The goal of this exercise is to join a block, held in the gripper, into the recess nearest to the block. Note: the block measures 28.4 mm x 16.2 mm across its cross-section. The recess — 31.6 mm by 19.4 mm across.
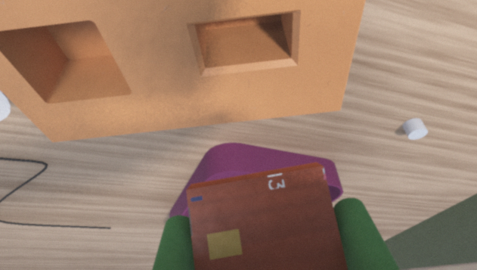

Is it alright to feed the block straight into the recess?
Not yet. Tilt the block's tail end 4° left and 27° to the near side, pivoting on its leading end. Shift the block 1.8 mm right. Then guide it straight in.
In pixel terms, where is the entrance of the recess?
[246, 46]
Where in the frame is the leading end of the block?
[254, 173]
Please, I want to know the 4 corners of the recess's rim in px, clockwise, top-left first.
[193, 27], [294, 15], [292, 62], [205, 72]
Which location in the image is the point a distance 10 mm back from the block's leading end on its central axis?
[262, 219]
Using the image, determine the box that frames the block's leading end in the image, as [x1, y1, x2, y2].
[191, 162, 316, 183]
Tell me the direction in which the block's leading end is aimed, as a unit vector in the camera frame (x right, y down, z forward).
[-0.17, -0.95, 0.28]
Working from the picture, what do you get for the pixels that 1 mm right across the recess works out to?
3.0
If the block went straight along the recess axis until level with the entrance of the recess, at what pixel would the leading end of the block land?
[241, 45]
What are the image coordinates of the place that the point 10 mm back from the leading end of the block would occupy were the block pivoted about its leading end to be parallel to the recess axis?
[258, 217]
